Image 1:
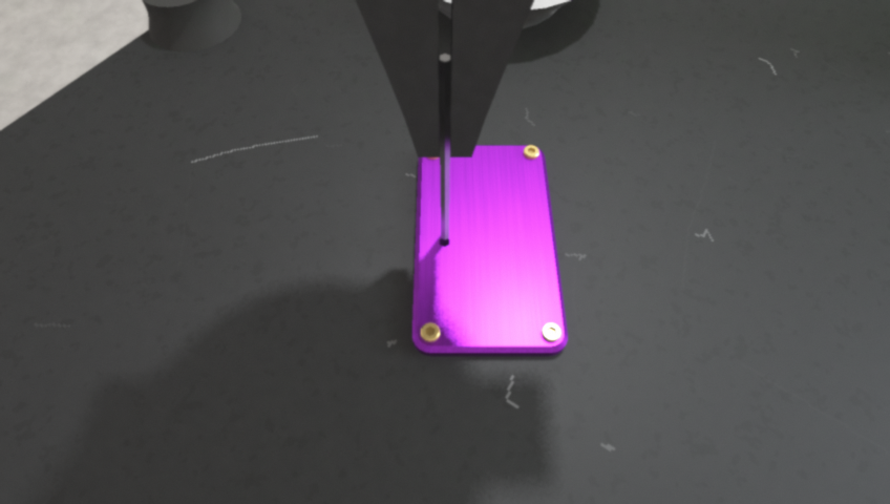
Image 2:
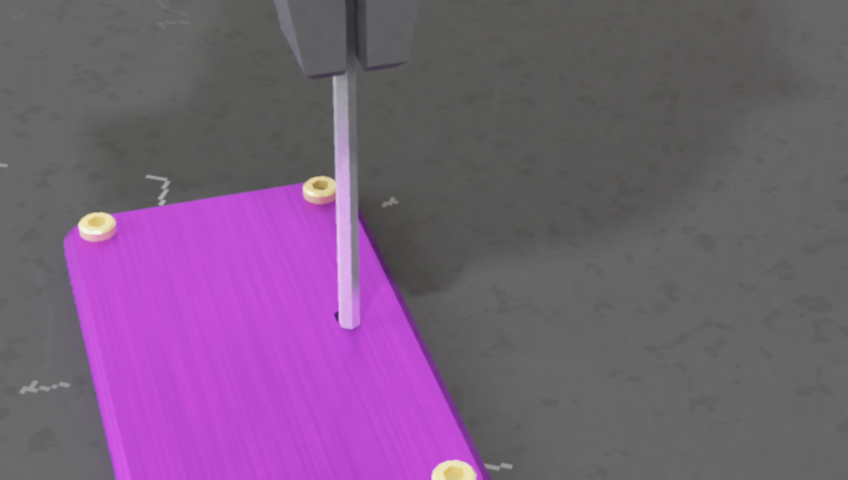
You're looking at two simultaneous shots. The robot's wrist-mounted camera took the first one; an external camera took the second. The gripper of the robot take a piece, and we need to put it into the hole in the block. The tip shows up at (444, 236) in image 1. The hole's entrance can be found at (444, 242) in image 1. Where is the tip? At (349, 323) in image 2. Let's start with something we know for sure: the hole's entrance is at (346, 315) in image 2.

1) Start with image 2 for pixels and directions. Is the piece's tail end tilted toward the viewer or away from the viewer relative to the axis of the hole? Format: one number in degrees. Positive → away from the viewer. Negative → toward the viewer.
-1
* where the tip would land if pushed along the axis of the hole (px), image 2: (349, 324)
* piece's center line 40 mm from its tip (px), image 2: (344, 88)
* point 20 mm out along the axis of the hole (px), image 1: (444, 207)
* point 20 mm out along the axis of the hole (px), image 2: (343, 203)
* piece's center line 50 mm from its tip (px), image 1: (444, 126)
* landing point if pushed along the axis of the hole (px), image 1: (444, 236)

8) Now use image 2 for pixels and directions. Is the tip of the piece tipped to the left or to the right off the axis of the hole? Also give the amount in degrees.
0 deg

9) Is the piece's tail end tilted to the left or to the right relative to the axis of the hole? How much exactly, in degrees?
0 deg

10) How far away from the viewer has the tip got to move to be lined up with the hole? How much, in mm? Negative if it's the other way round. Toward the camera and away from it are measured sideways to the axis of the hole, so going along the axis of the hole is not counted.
2.1

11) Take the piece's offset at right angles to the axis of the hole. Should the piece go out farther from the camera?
Yes

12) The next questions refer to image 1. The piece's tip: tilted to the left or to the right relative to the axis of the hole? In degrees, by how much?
0 deg

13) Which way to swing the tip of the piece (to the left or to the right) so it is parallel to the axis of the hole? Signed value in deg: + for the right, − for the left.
0
